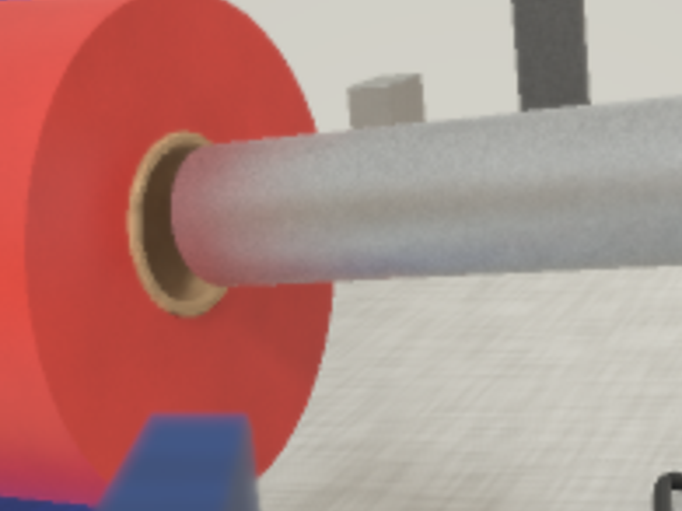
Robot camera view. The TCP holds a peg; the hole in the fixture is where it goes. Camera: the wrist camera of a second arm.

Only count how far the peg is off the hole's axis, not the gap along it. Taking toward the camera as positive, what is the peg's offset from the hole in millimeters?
2.7 mm
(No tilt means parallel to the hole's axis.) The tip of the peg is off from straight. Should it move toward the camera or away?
toward
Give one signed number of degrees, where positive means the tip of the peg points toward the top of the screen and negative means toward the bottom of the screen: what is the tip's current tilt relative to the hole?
-3.5
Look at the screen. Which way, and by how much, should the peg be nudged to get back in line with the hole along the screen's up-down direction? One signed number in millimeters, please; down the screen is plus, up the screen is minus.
+1.4 mm
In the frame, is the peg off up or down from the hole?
up
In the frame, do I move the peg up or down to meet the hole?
down
